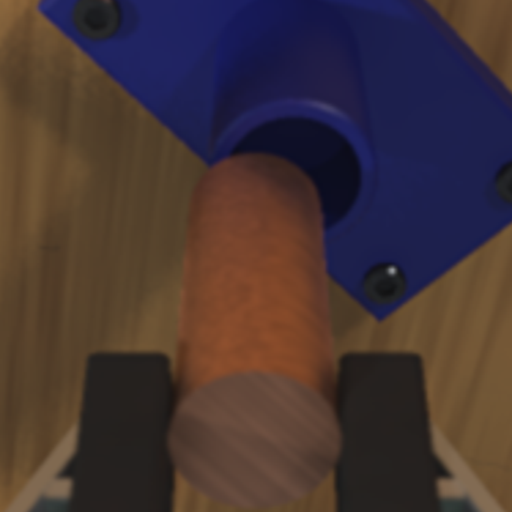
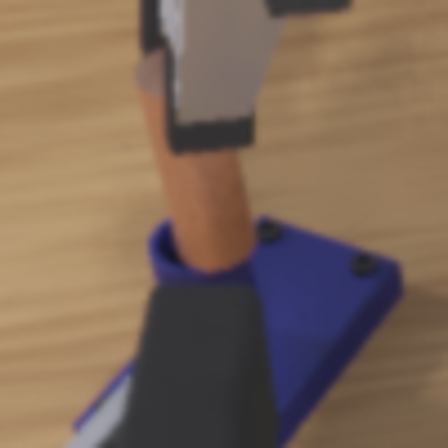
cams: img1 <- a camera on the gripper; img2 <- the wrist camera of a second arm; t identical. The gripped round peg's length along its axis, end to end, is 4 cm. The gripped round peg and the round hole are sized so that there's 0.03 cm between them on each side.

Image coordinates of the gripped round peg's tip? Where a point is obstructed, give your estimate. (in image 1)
x=254, y=213
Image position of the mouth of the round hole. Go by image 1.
x=293, y=179
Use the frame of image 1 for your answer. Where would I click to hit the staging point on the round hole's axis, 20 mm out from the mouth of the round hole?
x=297, y=279
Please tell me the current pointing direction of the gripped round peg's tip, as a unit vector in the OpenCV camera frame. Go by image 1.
[0.00, -0.53, 0.85]
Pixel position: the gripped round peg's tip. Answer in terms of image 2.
x=217, y=242
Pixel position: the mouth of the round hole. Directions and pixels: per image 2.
x=196, y=239
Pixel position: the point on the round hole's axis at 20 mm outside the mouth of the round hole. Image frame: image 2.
x=179, y=156
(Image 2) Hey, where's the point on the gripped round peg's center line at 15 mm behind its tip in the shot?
x=202, y=181
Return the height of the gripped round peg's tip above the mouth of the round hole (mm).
2 mm
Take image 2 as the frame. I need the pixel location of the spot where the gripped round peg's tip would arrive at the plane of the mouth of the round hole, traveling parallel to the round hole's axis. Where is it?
x=218, y=249
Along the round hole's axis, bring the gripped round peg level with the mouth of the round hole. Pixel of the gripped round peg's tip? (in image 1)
x=254, y=205
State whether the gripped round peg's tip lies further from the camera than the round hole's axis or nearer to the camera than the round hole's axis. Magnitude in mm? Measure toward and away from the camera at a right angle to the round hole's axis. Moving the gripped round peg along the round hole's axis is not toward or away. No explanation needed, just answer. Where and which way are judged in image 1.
further, 3 mm
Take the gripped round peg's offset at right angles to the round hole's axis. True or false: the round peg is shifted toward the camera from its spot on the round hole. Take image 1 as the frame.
False
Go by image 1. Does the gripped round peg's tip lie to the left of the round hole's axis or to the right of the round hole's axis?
left
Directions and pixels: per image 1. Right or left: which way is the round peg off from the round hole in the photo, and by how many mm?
Left, 4 mm
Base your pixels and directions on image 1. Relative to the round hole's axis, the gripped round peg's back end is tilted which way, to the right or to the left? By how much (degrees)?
0°
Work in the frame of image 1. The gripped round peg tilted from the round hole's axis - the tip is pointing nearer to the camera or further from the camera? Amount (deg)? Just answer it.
further, 2°
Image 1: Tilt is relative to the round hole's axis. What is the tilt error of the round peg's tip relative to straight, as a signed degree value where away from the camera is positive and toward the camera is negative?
+2°
